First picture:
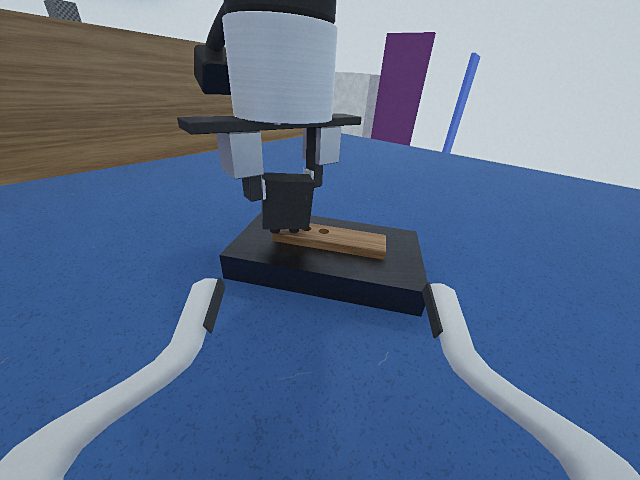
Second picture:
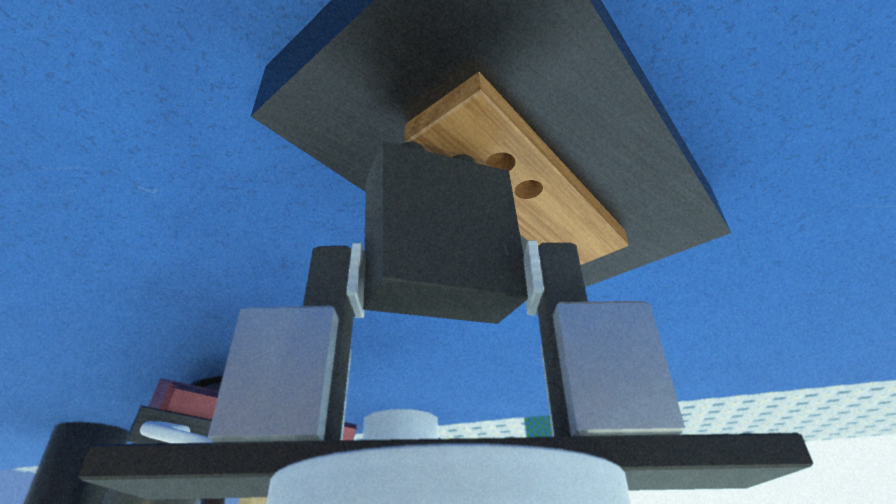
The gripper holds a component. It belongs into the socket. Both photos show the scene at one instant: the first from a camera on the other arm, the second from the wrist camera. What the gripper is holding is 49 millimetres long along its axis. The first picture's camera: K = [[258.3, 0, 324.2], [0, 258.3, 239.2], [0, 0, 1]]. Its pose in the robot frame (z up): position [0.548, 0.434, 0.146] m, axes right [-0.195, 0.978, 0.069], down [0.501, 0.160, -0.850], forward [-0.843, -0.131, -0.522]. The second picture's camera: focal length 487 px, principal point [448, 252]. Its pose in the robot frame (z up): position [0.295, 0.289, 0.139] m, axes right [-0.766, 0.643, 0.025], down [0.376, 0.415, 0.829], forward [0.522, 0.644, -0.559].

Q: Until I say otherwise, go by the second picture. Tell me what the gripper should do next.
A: Tilt the component's rear end 2 degrees left and 3 degrees closer to the camera, pivoting on its tip. Roll it 27 degrees clockwise, as seen from its rear end. Move the component 23.8 mm right and 13.1 mm farther from the camera. Then slide it straight in.

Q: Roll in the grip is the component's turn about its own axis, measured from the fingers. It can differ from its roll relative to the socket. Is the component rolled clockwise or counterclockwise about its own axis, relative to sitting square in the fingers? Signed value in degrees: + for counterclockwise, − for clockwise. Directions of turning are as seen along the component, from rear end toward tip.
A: -23

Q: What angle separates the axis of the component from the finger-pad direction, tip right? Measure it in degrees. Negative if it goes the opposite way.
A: -3

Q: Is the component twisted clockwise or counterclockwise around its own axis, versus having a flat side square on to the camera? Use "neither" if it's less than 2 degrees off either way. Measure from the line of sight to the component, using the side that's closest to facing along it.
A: Clockwise
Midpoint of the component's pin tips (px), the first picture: [284, 231]
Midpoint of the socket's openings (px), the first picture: [314, 229]
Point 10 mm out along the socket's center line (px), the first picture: [315, 219]
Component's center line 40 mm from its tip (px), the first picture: [287, 187]
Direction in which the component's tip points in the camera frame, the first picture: [-0.14, 0.84, 0.53]
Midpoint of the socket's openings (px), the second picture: [514, 177]
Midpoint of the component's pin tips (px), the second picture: [436, 156]
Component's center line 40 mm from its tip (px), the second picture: [444, 273]
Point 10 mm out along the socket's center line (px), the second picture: [518, 201]
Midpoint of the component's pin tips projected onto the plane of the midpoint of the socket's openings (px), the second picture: [436, 154]
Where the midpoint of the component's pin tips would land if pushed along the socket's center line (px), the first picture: [284, 232]
